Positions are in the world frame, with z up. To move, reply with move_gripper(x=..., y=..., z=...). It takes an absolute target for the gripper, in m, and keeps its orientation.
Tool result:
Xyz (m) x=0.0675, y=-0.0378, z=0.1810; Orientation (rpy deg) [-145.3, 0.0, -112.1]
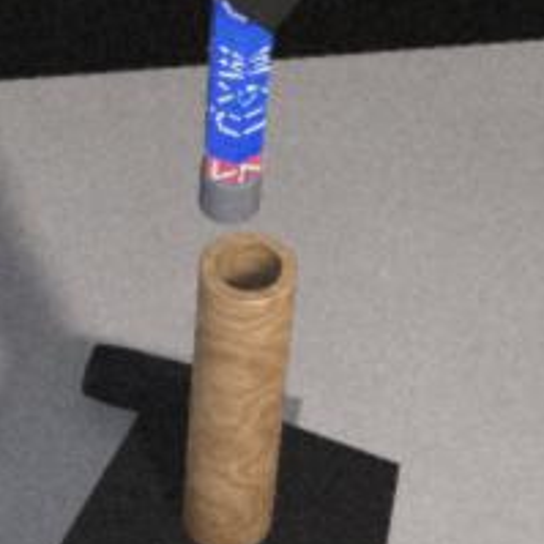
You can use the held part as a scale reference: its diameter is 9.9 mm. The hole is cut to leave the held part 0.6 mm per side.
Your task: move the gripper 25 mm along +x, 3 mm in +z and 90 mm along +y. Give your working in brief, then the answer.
Now at x=0.0675, y=-0.0378, z=0.1810
Move by x=0.0250, y=0.0900, z=0.0030
x: 0.0675 + 0.0250 = 0.0925
y: -0.0378 + 0.0900 = 0.0522
z: 0.1810 + 0.0030 = 0.1840
Answer: move_gripper(x=0.0925, y=0.0522, z=0.1840)

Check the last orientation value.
[-145.3, 0.0, -112.1]

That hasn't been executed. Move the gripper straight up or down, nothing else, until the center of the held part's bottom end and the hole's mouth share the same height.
move_gripper(x=0.0675, y=-0.0378, z=0.1713)
